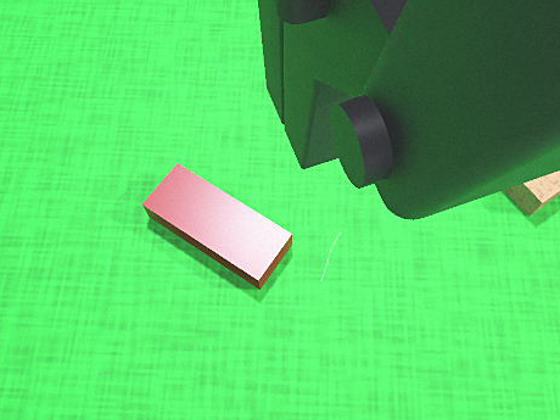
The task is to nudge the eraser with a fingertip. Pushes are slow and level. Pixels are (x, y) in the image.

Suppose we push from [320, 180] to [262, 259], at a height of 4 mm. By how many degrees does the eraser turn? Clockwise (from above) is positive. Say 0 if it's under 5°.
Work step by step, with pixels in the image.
In the image, it goes mostly down.
The center of mass is at [217, 225].
The push's line passes right of the center of mass.
Pushing down, right of the center of mass, turns it clockwise.
Answer: 37
